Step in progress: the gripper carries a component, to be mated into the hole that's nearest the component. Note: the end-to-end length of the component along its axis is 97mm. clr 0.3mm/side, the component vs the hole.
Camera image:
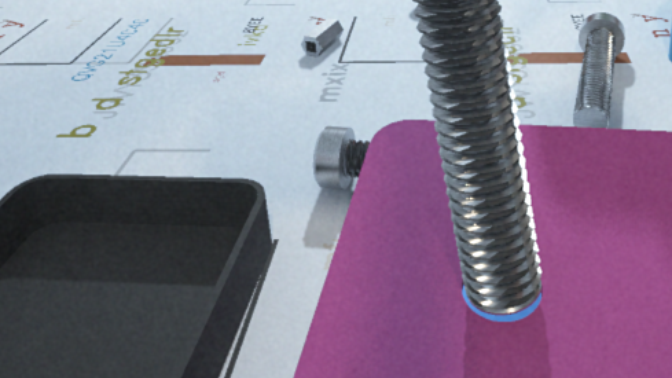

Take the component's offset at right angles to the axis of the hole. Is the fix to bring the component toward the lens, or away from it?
Away from the lens, 2 mm.
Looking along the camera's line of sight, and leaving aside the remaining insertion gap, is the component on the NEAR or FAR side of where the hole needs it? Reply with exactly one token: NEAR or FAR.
NEAR
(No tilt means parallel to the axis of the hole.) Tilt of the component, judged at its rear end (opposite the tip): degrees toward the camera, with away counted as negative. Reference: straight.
-8.4°
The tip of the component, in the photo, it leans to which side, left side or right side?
right
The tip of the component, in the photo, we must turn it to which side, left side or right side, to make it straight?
left
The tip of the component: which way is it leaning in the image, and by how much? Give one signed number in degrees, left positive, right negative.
-8.4°
